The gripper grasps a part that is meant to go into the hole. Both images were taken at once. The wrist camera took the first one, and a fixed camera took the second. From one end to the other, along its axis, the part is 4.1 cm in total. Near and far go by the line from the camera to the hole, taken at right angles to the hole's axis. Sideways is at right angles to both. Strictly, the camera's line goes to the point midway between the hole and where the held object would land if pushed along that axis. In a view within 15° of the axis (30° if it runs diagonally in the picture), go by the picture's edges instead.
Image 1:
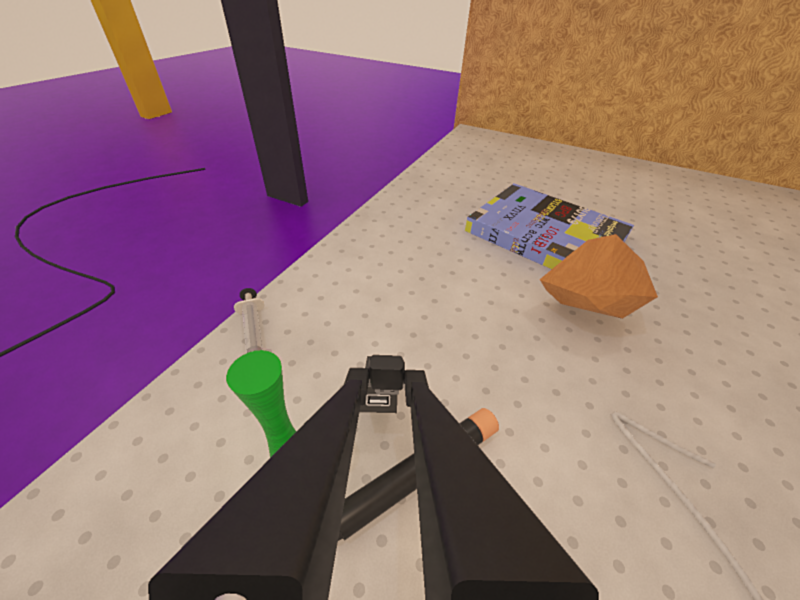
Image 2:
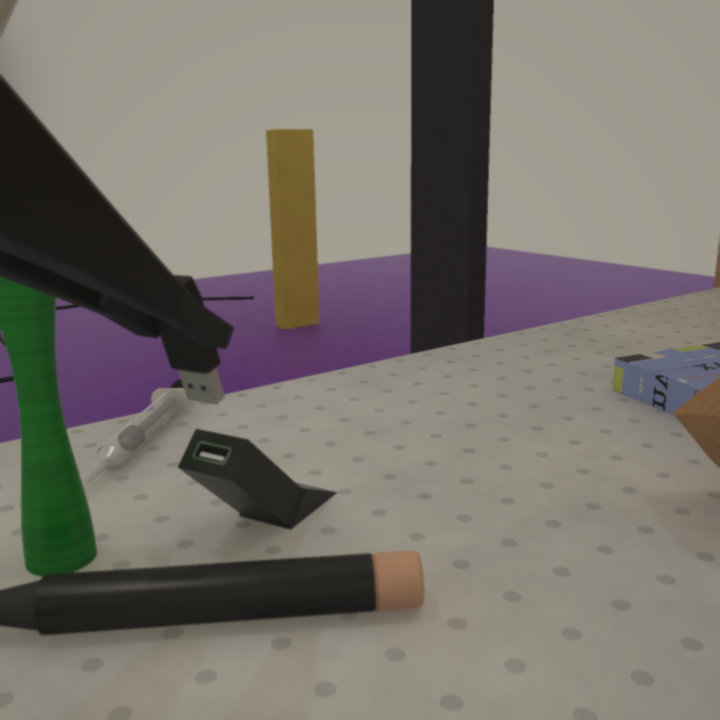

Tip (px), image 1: (387, 389)
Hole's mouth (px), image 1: (378, 400)
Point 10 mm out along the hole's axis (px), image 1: (377, 404)
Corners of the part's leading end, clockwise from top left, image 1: (376, 385), (399, 386), (399, 394), (375, 393)
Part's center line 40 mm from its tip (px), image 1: (386, 362)
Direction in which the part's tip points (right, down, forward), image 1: [-0.02, 0.51, 0.86]
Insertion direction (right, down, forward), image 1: [-0.02, 0.03, 1.00]
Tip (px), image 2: (206, 398)
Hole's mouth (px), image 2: (211, 452)
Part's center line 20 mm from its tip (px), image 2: (188, 342)
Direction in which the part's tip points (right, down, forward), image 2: [0.16, 0.86, 0.49]
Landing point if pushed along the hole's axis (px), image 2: (237, 427)
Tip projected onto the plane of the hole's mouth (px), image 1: (388, 382)
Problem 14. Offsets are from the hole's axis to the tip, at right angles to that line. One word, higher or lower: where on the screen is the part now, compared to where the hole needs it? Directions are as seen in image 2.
higher
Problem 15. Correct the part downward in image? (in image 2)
Yes
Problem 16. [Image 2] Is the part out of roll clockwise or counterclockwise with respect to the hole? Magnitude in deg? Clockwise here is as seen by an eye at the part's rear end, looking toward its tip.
Clockwise, 1 degree
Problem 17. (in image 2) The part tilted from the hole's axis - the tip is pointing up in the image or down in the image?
Down
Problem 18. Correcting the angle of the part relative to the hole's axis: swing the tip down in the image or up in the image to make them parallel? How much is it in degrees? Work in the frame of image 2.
Up, 26 degrees
